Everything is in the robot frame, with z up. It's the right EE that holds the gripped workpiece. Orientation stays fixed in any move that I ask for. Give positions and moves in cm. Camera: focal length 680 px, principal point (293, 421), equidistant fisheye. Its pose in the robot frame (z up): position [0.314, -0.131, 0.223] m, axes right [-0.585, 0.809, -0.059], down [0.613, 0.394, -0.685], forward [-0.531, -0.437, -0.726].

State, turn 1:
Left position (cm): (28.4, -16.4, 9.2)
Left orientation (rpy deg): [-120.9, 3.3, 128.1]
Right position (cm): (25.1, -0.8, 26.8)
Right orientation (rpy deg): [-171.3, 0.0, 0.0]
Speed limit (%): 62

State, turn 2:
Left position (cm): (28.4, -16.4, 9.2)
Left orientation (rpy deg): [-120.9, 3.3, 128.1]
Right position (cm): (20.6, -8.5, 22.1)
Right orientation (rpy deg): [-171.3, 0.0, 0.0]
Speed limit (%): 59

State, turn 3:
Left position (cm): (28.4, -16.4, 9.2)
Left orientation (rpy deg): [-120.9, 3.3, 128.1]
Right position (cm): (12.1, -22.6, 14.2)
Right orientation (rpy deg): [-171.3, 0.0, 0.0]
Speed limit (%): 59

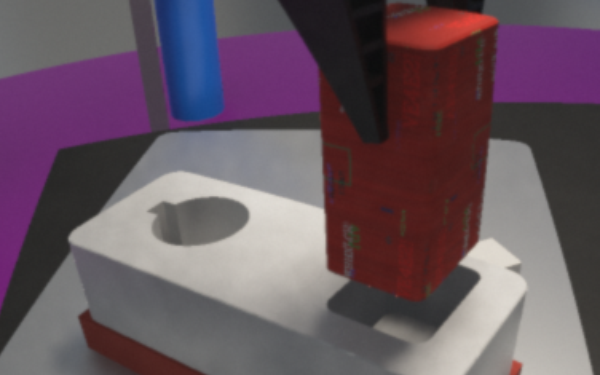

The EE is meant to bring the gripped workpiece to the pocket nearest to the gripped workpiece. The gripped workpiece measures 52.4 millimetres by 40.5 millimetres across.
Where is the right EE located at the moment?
(12.1, -22.6, 14.2)
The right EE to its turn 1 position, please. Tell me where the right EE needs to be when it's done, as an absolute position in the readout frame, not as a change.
(25.1, -0.8, 26.8)
